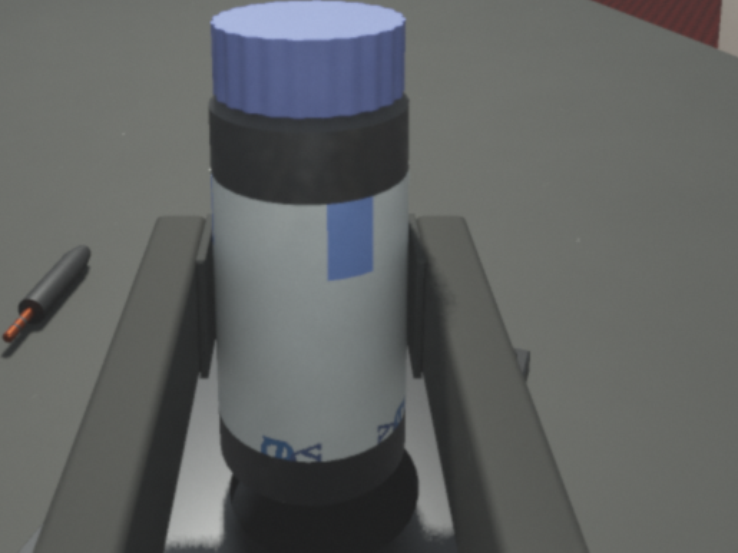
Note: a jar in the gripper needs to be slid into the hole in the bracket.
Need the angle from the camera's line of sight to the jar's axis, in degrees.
52°
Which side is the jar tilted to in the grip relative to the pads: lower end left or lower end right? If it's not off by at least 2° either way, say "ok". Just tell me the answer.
ok
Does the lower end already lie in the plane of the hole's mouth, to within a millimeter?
no
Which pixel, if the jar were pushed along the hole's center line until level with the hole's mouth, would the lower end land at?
(314, 478)
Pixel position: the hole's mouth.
(324, 480)
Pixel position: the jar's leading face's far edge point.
(311, 392)
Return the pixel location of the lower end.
(312, 443)
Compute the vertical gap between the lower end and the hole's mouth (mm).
7.6 mm
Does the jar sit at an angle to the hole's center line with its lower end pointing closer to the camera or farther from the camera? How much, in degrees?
closer, 3°
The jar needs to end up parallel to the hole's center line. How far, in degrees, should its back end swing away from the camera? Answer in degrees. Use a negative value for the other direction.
-3
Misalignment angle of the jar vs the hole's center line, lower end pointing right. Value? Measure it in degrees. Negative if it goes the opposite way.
-1
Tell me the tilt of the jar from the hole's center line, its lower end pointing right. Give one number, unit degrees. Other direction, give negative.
-1
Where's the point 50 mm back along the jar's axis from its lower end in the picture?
(309, 187)
